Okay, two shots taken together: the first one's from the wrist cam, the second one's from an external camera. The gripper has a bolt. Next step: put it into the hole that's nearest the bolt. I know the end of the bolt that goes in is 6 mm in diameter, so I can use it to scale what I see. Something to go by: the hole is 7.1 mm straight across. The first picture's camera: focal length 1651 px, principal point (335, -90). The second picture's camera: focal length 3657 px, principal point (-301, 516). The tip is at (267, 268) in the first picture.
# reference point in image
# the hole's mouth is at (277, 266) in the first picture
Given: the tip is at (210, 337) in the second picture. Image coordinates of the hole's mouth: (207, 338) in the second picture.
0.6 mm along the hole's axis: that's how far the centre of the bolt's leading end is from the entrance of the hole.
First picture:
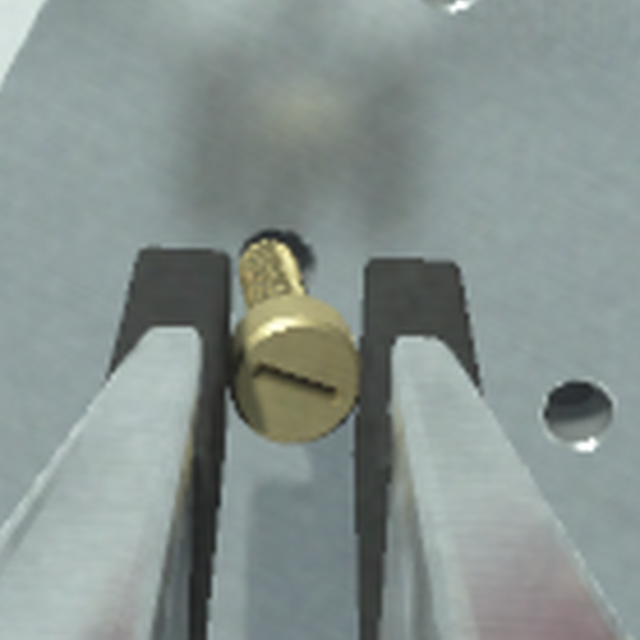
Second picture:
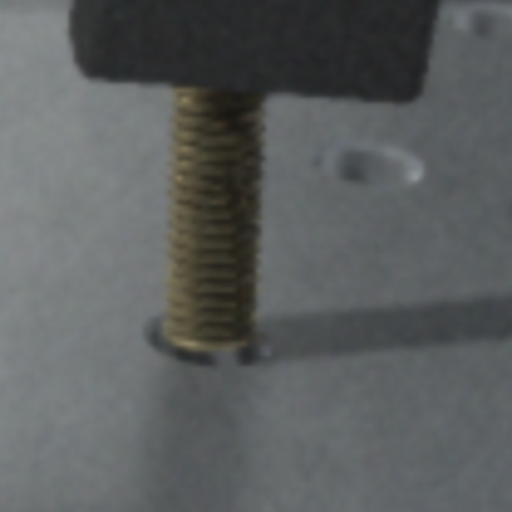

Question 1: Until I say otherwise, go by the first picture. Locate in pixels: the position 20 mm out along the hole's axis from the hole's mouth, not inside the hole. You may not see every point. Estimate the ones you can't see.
(271, 370)

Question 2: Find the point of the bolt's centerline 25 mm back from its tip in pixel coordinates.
(295, 377)

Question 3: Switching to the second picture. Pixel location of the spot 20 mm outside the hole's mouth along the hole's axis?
(255, 44)

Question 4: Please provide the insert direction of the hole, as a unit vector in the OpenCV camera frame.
[-0.08, 0.88, 0.48]

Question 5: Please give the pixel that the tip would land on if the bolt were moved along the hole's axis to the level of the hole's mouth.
(208, 345)

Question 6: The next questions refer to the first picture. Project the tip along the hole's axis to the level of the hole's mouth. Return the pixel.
(267, 265)

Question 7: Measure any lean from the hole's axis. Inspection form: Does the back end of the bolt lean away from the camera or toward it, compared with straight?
The back end leans 5.7° toward the camera.

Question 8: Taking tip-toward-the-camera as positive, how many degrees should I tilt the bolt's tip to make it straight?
5.7 degrees

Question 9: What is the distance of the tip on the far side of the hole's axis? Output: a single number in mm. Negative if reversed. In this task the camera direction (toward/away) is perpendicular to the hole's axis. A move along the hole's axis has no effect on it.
0.0

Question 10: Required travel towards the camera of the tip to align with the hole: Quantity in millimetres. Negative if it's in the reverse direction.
0.0

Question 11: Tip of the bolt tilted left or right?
Left

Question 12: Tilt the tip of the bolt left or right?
Right

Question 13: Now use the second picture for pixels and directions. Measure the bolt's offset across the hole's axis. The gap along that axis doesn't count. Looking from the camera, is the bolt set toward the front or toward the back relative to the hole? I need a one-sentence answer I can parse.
It is set toward the front.

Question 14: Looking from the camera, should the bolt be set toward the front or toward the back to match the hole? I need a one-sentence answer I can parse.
It should be set toward the back.

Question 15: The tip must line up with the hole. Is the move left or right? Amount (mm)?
Left, 0.2 mm
